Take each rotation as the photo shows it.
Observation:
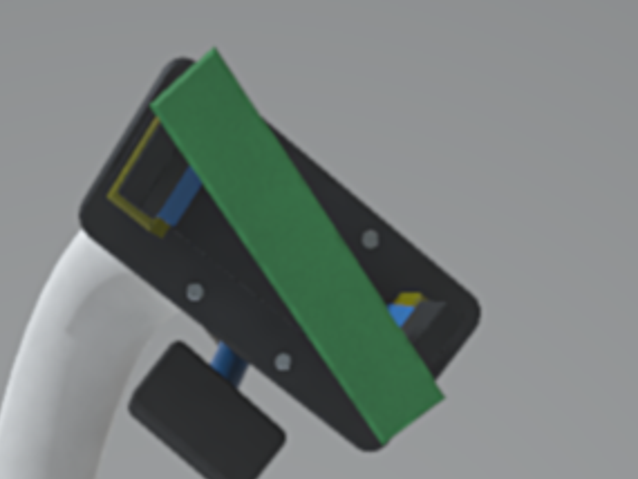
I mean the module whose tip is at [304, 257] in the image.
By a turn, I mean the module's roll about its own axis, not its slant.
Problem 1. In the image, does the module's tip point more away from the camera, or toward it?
toward

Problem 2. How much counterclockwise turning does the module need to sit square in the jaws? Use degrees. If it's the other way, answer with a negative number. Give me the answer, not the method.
16
